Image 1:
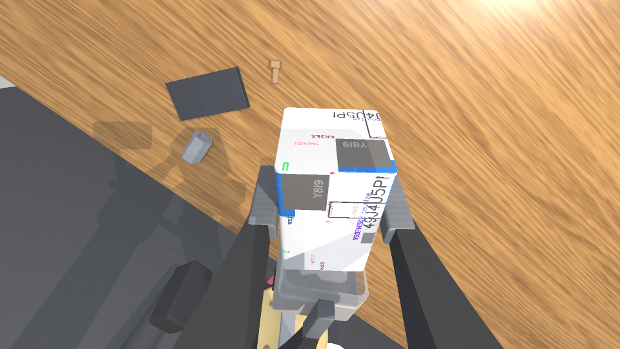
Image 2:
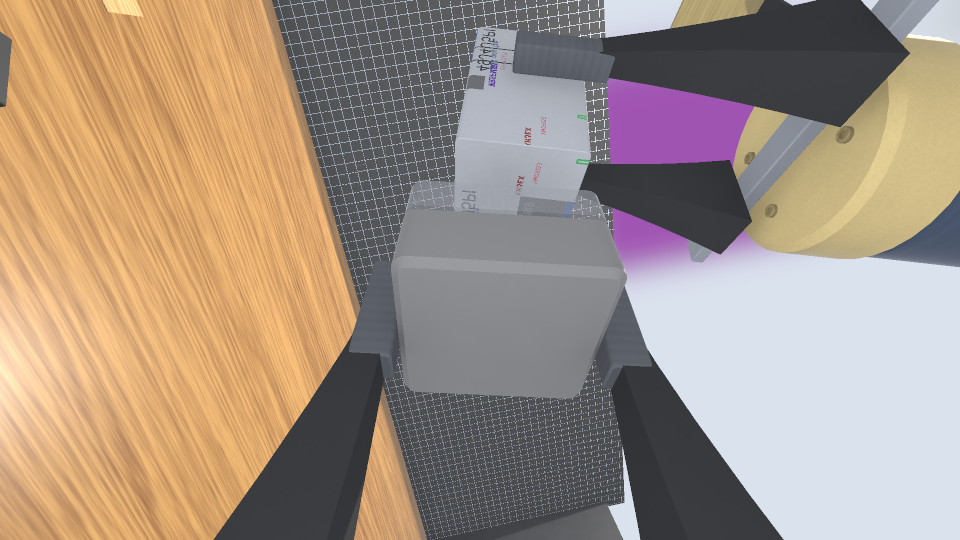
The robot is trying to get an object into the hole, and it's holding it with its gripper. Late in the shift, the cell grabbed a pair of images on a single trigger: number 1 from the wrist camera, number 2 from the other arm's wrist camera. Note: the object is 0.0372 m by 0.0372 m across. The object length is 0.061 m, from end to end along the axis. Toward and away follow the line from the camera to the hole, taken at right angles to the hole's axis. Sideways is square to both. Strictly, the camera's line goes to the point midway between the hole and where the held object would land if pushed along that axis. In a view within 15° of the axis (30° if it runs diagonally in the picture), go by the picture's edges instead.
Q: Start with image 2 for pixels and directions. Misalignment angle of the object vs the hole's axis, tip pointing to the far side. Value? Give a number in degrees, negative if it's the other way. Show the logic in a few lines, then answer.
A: Tip at (514,194)
50 mm back along its center line: (521,97)
If it were straight, that would be at (508,127)
The difference has a component of 30.3 px to the near side
At about 2.59 px/mm, that's 30.3 / 2.59 = 11.7 mm
Its back end leans asin(11.7 / 50) = 14° that way, so its tip points to the far side
Final answer: 14
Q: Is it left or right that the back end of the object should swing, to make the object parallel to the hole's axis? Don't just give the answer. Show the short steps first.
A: Tip at (514,194)
50 mm back along its center line: (521,97)
If it were straight, that would be at (508,127)
The difference has a component of 13.4 px right
At about 2.61 px/mm, that's 13.4 / 2.61 = 5.1 mm
Its back end leans asin(5.1 / 50) = 6° that way, so its tip points left
Final answer: Left
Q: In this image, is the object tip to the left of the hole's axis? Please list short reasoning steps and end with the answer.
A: Tip at (514,194), hole at (497,258)
Gap along the axis ≈ 20.7 mm
Pushed straight in, it lands at (518,235)
Its miss has a component of 22.1 px right
Scale that way ≈ 3.65 px/mm
Offset = 22.1 / 3.65 = 6.1 mm
Final answer: No
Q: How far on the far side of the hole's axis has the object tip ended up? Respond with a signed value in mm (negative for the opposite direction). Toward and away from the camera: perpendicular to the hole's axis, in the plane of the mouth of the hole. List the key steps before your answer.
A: Image 2: tip at (514,194), hole at (497,258)
Image 1: tip at (322,235), hole at (325,253)
Let g be the gap along the axis, d the offset away from image 2's camera, and s the offset to the right in image 2
s ≈ 6.1 mm
In image 2 it looks 19.5 mm out along the axis: 0.65 g - 0.76 d + 0.03 s = 19.5
In image 1 it looks 6.6 mm out along the axis: 0.62 g + 0.23 d - 0.75 s = 6.6
Solving: g = 20.8 mm, d = -7.6 mm
Final answer: -7.6
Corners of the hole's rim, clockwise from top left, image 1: (291,216), (356,230), (366,296), (285,283)
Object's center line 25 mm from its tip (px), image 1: (326,203)
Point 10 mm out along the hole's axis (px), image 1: (331,243)
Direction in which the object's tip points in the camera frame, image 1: [-0.03, 0.73, 0.68]
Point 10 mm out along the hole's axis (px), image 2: (497,236)
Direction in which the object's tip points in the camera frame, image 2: [-0.09, 0.83, -0.56]
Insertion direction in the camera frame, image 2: [-0.01, 0.67, -0.74]
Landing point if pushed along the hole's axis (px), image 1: (311,258)
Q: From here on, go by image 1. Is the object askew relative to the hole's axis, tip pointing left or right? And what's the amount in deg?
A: 11° right
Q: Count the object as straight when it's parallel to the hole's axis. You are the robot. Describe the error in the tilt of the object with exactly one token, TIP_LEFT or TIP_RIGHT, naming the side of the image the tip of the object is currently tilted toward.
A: TIP_RIGHT
